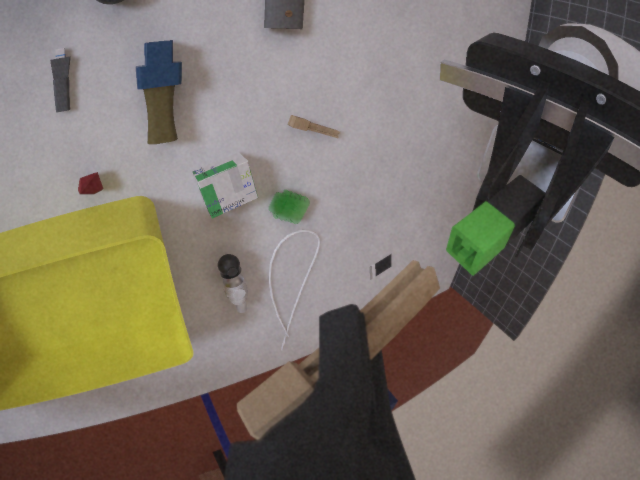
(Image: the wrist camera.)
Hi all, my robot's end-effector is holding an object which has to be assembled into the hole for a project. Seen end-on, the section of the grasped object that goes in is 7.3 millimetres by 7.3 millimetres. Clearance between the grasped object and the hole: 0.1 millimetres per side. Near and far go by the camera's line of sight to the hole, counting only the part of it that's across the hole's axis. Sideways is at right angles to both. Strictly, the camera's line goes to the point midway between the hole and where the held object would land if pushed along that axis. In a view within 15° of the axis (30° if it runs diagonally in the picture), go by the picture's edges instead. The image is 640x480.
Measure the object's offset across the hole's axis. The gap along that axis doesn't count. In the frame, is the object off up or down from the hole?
up

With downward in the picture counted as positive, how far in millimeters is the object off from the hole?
-1 mm

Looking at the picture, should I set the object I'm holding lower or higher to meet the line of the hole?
lower

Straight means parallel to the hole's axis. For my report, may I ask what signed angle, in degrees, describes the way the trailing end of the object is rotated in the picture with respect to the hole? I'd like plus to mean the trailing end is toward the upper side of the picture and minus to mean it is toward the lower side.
-8°

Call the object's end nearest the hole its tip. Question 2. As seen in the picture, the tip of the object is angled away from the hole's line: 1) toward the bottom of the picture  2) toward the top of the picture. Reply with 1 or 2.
2

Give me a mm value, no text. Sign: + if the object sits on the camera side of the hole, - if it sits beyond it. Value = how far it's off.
-1

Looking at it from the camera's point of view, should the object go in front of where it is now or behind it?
front

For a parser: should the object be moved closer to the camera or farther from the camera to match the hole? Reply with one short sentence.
It should be moved closer to the camera.

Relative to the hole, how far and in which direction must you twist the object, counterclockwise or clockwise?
Twist it 25° clockwise.
